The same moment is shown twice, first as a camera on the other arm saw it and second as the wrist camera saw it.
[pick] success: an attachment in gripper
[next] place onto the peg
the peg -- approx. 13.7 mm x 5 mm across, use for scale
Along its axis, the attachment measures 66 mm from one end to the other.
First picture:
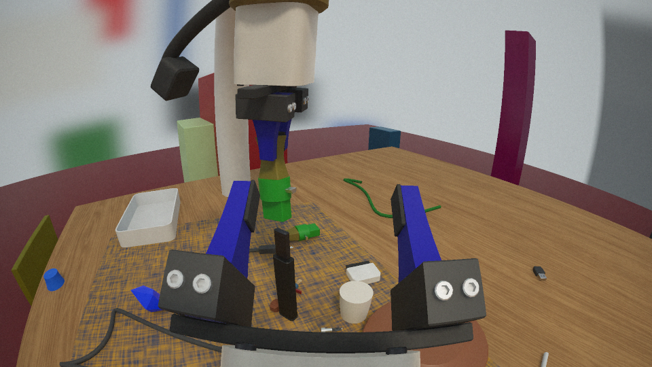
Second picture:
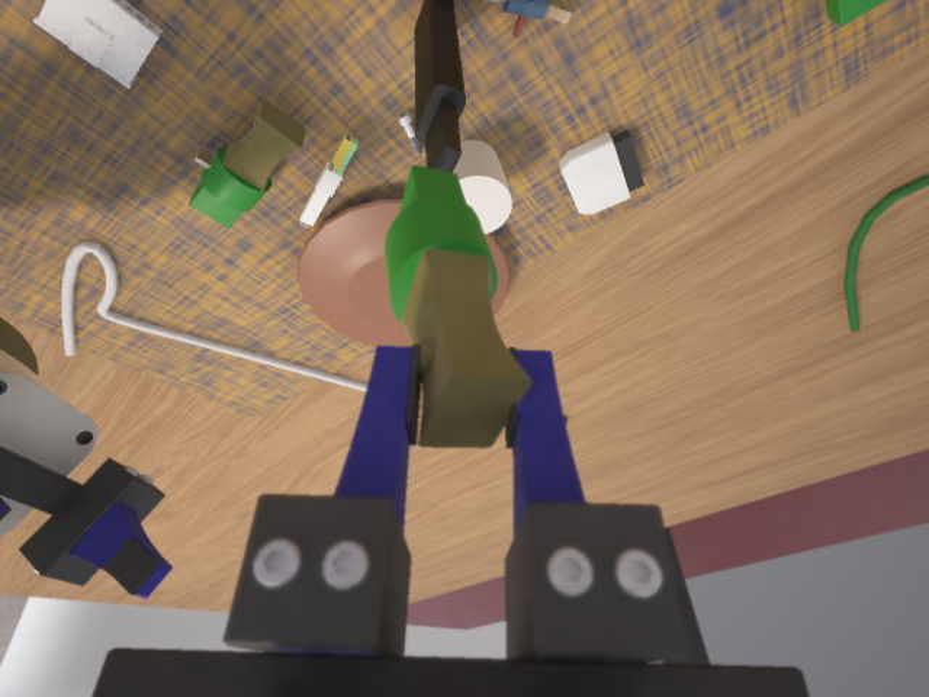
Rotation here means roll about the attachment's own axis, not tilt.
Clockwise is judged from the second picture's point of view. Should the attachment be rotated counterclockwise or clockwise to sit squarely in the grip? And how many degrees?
Counterclockwise, 17°

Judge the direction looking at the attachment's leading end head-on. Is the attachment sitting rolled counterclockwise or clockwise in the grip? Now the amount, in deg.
Counterclockwise, 17°

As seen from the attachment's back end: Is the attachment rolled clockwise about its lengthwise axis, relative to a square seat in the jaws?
Yes
